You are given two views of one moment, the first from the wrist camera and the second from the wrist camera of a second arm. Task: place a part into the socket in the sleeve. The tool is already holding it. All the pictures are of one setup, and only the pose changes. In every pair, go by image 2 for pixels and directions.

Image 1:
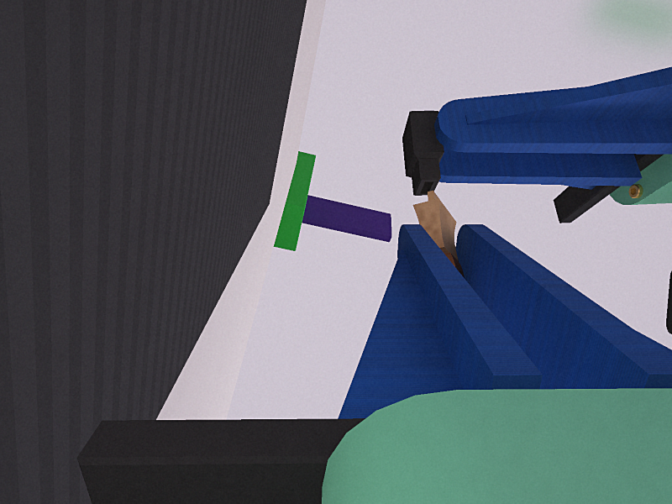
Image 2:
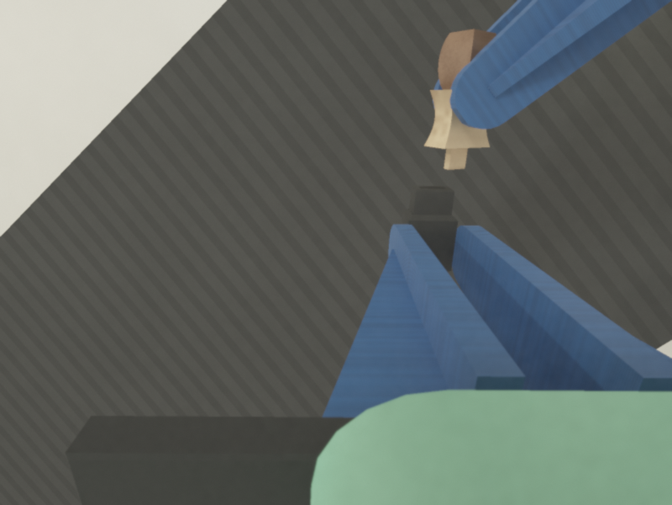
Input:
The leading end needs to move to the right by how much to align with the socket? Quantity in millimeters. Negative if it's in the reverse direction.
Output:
-5
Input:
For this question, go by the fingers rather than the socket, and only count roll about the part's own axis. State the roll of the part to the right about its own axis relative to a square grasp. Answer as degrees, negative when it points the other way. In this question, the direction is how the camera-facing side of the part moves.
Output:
31
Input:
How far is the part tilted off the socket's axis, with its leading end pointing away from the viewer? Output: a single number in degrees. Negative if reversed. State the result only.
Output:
-1
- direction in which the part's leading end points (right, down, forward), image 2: [-0.03, 0.94, 0.34]

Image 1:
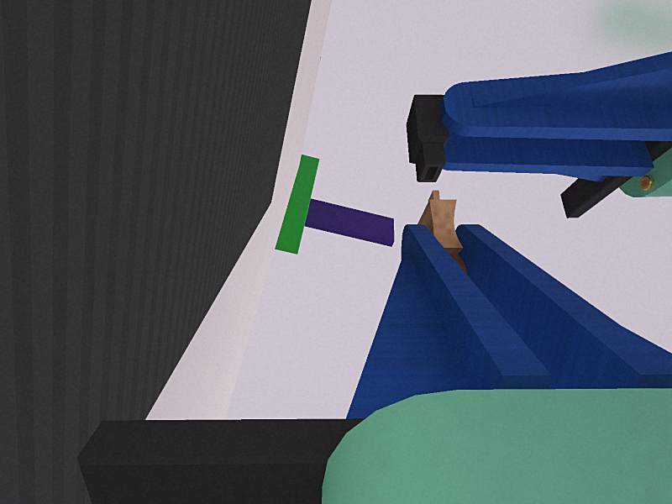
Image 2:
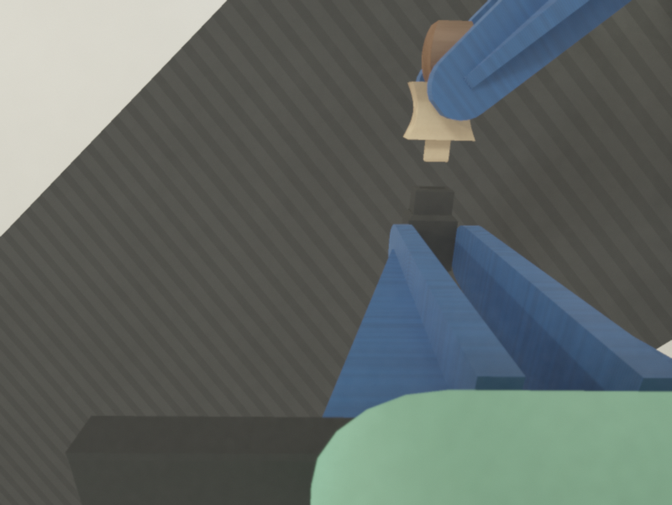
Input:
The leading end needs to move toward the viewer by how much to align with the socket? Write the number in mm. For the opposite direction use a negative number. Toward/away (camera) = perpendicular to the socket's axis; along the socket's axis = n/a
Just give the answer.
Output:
0
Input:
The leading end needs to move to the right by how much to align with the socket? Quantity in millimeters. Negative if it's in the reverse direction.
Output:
0
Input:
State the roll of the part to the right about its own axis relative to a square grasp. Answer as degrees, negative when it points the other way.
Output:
0
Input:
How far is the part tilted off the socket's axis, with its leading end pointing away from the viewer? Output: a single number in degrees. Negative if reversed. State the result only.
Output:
0
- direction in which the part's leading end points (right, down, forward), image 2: [-0.02, 0.93, 0.35]

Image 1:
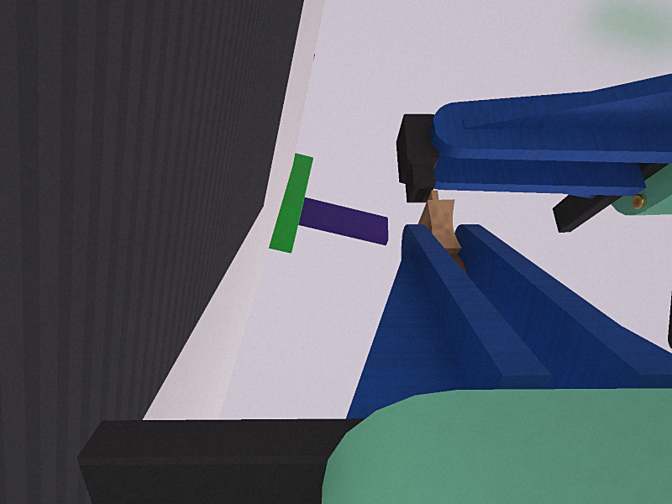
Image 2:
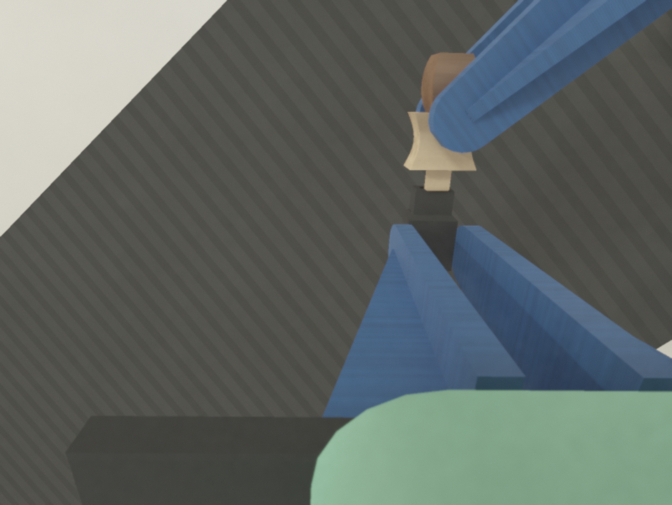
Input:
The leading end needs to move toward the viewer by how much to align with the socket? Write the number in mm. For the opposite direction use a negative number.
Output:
-3
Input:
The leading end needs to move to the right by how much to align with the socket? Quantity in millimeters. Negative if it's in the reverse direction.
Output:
-1
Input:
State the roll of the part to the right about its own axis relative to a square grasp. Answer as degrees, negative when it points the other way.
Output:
2
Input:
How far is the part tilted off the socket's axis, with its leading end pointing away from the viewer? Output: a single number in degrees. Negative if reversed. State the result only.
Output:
0
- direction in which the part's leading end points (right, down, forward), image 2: [-0.02, 0.93, 0.36]

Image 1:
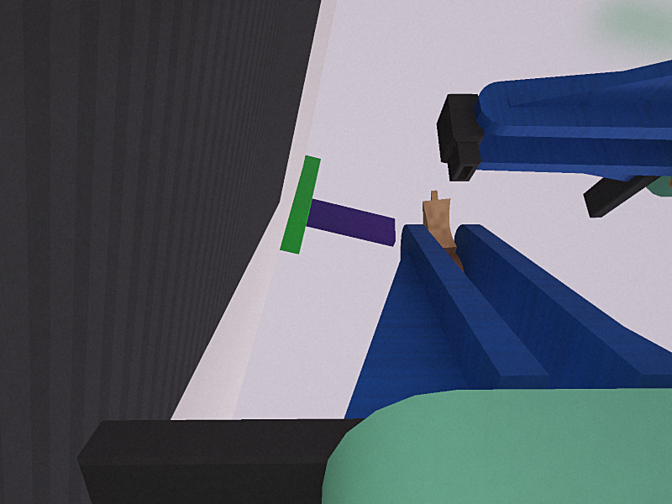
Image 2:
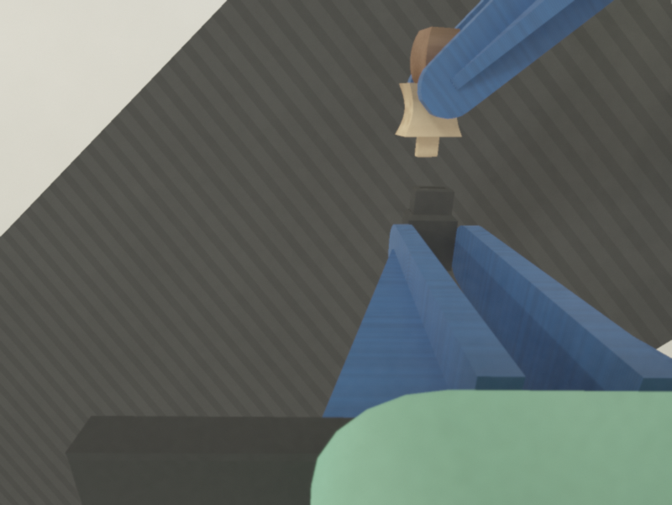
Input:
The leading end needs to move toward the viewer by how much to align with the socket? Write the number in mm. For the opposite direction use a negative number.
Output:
9
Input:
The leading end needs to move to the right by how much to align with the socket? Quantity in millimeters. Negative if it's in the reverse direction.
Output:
3
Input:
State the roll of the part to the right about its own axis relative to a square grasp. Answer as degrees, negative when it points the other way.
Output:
13
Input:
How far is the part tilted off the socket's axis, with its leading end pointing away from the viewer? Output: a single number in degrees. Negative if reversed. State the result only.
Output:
0
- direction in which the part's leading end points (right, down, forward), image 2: [-0.02, 0.93, 0.35]

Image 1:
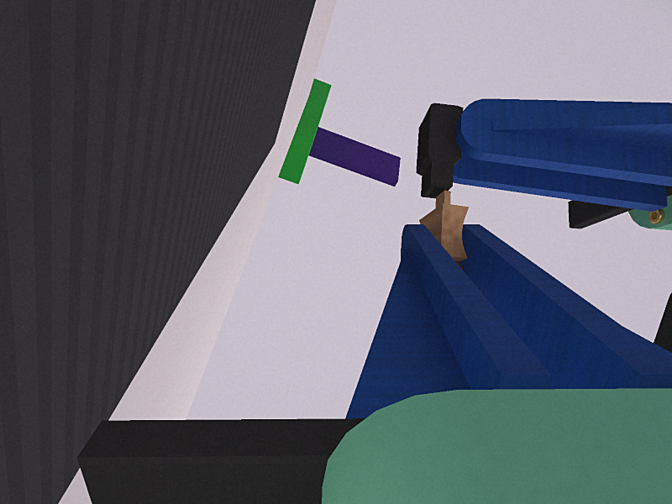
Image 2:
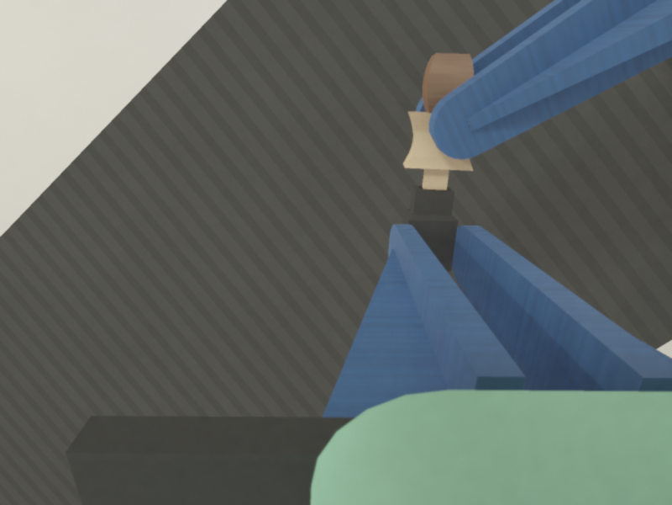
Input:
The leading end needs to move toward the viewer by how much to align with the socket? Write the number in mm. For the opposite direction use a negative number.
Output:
-2
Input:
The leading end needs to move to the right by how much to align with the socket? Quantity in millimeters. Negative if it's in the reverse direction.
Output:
0
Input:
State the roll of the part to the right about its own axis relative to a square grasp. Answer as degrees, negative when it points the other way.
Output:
-8
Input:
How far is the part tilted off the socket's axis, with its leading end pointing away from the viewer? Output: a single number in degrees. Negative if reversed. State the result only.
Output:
0
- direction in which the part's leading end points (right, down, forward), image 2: [-0.03, 0.93, 0.36]
